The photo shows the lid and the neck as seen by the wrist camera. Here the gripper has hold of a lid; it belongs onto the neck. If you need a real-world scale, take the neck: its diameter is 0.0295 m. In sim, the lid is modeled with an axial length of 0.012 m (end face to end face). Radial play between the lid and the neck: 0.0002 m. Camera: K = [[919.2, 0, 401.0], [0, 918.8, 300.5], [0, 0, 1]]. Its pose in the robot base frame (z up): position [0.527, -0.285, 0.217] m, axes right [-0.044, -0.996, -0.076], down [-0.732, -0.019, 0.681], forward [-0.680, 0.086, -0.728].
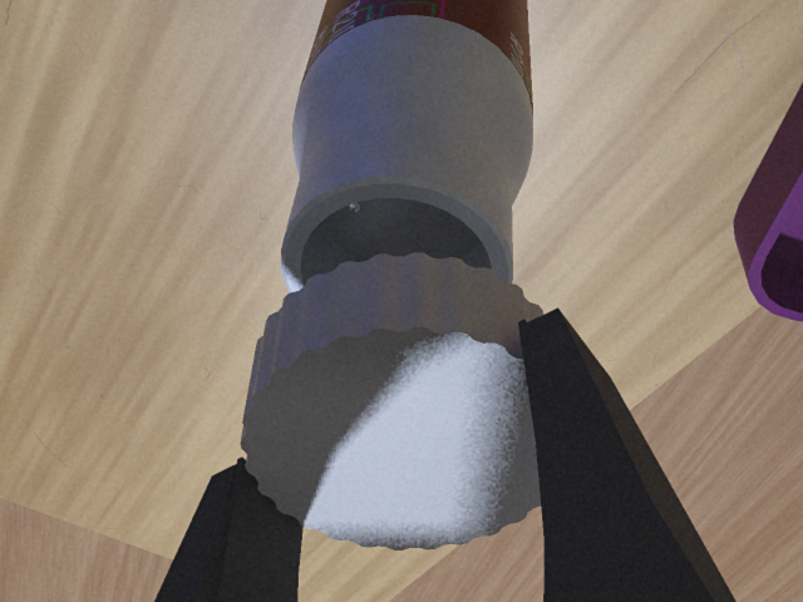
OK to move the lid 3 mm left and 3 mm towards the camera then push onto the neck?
Not yet. Swing the lid's back end 4.1° left and 3.5° away from the camera, pivoting on its leading end. Then make that move, and guide it straight on.
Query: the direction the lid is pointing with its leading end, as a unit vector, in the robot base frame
[-0.05, 0.08, -1.00]
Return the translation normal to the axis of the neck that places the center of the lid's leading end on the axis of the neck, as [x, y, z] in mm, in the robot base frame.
[3.4, 2.3, 0.0]
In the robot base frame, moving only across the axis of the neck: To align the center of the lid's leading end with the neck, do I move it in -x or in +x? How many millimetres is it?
+x, 3 mm
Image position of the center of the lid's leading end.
[407, 374]
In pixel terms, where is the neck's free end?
[395, 275]
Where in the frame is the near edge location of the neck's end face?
[404, 184]
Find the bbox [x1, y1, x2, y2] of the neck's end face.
[284, 183, 508, 352]
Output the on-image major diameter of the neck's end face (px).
224 px
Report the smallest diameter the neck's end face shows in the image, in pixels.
167 px
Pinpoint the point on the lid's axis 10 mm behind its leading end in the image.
[407, 438]
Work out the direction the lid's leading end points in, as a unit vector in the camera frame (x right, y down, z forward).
[0.00, -0.64, 0.77]
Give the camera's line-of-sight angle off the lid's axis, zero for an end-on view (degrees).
44.5°
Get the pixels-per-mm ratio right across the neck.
7.9
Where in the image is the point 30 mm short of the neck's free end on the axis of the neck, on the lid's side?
[372, 468]
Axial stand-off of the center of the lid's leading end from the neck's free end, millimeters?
14 mm
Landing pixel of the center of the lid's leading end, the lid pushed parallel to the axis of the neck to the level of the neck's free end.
[415, 295]
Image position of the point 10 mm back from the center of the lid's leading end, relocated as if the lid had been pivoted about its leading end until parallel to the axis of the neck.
[400, 441]
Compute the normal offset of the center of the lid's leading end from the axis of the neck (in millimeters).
4 mm
